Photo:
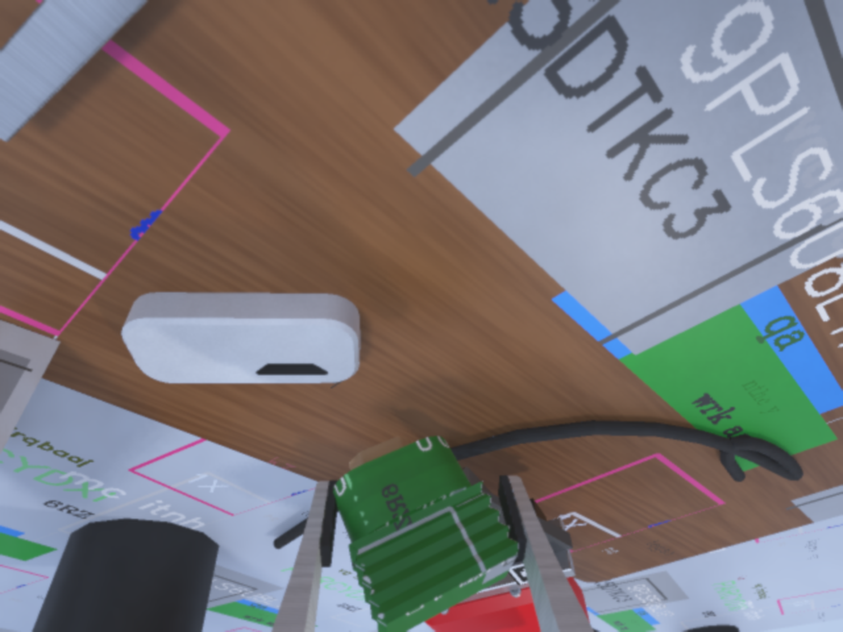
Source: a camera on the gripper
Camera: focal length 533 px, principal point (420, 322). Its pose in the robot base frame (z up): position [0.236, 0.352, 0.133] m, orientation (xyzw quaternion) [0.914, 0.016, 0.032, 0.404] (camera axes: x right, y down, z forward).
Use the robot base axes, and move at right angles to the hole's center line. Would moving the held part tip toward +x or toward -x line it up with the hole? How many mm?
26.9 mm -x
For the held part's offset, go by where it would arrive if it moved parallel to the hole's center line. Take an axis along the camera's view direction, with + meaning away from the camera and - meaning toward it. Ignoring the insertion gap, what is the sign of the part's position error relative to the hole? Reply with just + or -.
+
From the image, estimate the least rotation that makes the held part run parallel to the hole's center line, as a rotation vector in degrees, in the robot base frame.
[-1, -24, 0]
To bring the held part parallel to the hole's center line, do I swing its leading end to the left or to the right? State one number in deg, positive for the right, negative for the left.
24
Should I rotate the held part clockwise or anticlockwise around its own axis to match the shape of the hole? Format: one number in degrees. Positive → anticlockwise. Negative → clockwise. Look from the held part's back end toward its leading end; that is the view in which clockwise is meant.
-1
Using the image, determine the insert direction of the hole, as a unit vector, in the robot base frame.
[0.00, 0.00, -1.00]
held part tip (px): (378, 447)
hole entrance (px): (291, 369)
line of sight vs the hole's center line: 53 degrees
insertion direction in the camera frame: [-0.05, -0.74, 0.67]
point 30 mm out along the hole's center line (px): (278, 458)
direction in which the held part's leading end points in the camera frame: [-0.44, -0.69, 0.57]
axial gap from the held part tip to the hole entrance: 20.0 mm
